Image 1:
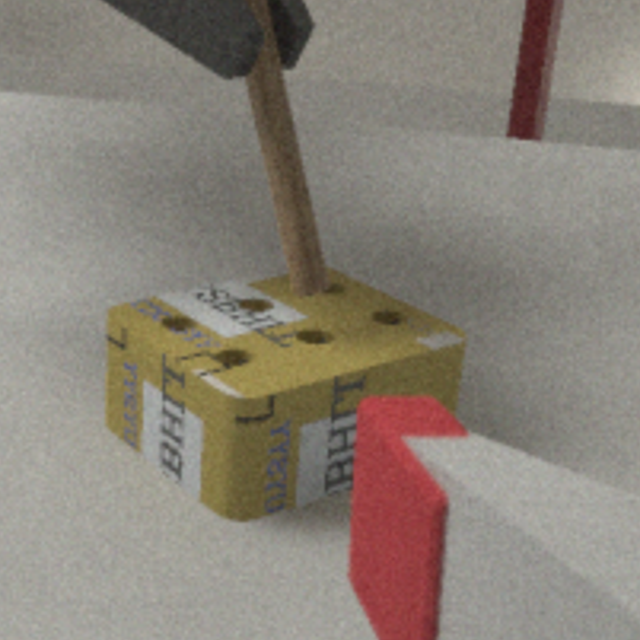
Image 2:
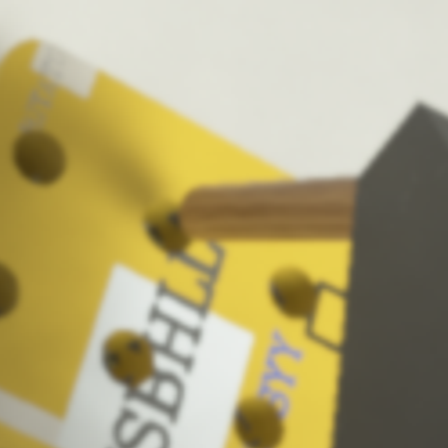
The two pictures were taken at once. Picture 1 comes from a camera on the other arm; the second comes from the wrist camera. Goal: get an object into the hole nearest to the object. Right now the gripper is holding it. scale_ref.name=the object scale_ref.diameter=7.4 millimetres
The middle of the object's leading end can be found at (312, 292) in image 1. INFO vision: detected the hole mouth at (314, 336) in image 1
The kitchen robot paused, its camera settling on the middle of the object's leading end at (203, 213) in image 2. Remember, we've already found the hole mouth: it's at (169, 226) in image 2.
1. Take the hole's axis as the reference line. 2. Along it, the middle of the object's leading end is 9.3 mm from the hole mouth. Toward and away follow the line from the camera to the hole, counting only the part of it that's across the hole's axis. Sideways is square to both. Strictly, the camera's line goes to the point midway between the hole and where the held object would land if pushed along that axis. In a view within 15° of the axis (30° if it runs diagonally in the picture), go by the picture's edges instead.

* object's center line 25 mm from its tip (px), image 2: (315, 210)
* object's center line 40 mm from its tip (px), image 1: (267, 94)
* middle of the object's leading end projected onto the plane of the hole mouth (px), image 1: (308, 334)
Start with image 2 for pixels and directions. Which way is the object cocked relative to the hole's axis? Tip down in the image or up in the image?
up
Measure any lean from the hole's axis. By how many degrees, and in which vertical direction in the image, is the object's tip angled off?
15.4° up
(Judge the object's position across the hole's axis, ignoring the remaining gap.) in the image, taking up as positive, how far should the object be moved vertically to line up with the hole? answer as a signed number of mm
+1.0 mm
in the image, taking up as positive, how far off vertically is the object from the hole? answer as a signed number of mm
-1.0 mm
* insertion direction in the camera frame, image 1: [0.00, 0.90, 0.43]
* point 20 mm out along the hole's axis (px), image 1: (322, 243)
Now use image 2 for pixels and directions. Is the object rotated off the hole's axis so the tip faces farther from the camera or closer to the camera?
farther
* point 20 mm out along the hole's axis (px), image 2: (248, 172)
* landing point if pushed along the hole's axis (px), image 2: (167, 237)
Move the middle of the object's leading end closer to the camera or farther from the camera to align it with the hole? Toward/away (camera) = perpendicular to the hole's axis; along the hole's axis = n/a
farther
